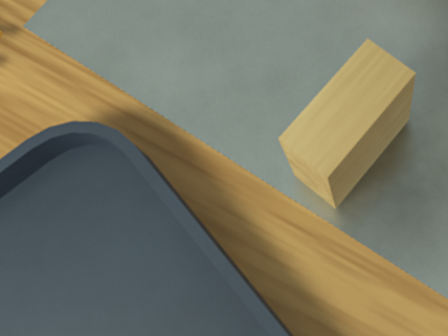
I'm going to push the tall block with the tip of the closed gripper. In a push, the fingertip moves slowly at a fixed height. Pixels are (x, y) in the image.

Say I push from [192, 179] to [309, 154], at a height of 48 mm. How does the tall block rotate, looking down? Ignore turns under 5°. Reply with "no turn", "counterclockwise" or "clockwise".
counterclockwise
